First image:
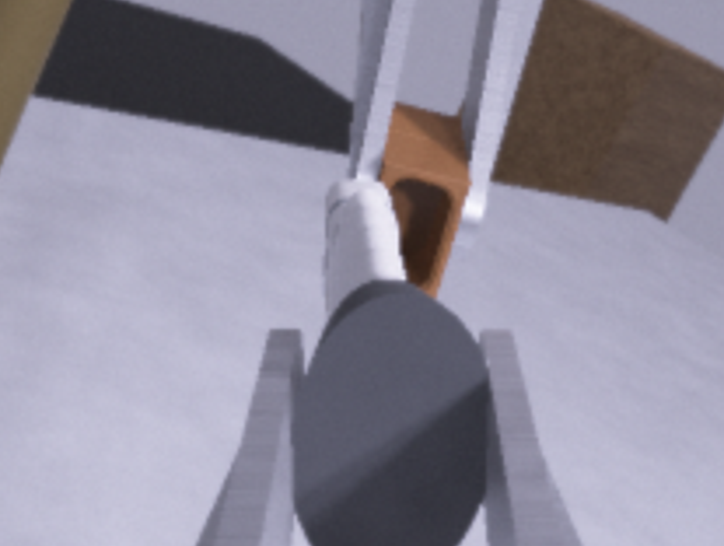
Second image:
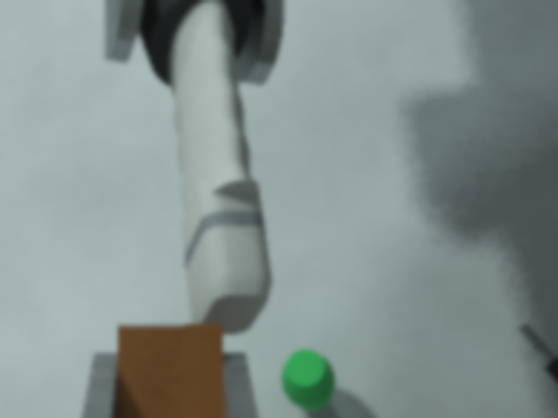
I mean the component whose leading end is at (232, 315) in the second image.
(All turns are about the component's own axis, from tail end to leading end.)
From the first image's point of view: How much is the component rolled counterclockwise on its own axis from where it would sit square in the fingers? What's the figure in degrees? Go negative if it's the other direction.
-4
